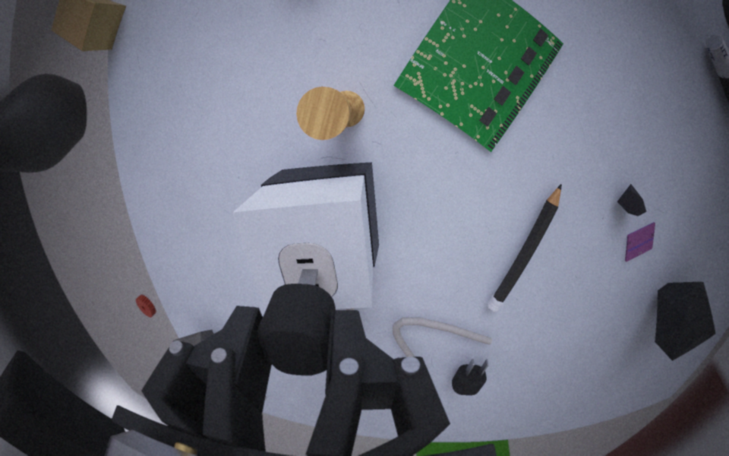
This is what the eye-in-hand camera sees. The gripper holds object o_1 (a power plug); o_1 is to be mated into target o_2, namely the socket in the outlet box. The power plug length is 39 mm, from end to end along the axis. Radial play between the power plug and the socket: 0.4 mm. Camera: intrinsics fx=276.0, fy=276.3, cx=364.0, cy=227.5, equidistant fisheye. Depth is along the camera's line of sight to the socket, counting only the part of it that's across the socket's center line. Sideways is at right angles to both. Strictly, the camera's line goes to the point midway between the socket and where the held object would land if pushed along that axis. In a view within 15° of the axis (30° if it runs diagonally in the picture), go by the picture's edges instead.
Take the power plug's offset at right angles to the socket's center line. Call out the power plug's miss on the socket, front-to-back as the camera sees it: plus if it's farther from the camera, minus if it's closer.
+2.6 mm
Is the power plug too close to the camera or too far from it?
Too far
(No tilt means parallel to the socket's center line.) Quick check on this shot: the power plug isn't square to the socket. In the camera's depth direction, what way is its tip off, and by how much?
Away from the camera, 3°
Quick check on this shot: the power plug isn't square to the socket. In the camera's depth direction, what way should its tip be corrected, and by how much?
Toward the camera, 3°
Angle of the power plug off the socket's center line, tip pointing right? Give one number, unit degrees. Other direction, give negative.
-2
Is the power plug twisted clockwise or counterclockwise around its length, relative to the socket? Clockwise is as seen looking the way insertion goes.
clockwise
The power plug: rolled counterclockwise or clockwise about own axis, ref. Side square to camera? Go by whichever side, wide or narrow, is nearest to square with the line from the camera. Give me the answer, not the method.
counterclockwise
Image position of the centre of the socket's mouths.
[308, 274]
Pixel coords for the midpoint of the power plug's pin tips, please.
[312, 283]
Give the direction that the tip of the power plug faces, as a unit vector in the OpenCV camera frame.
[-0.01, -0.40, 0.92]
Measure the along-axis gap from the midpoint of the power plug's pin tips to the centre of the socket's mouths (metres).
0.0017
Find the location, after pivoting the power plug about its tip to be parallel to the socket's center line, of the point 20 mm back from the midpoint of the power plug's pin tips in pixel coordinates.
[301, 316]
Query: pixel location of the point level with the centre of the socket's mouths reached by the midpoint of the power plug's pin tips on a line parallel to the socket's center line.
[312, 280]
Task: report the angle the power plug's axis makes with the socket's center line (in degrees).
4
